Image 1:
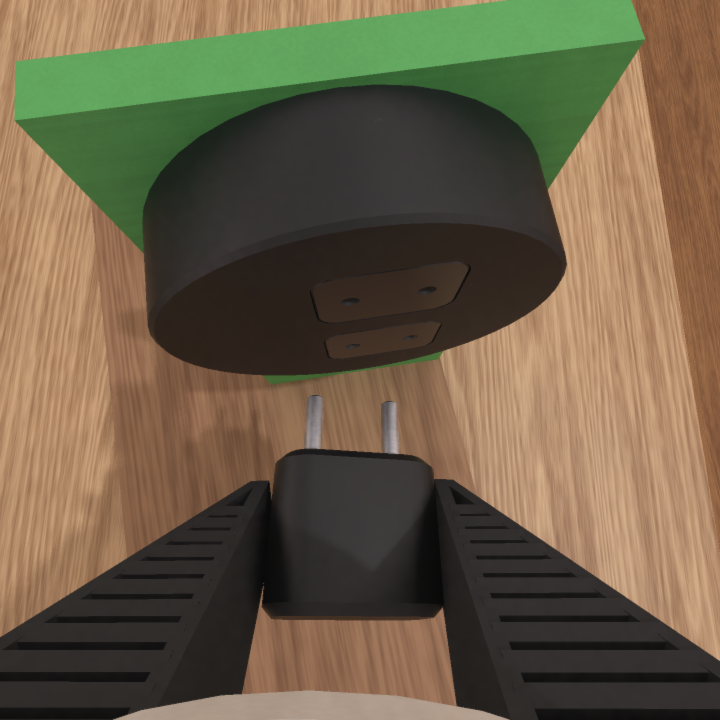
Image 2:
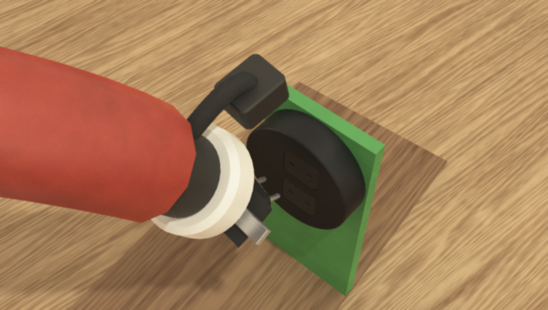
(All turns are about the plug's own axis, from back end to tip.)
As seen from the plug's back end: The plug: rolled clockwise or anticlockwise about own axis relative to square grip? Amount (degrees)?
Clockwise, 12°

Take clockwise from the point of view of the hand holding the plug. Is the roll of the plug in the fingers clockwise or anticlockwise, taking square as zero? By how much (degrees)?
Clockwise, 12°

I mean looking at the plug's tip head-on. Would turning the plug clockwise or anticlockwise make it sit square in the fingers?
Clockwise

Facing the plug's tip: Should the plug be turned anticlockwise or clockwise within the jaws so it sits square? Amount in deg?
Clockwise, 12°
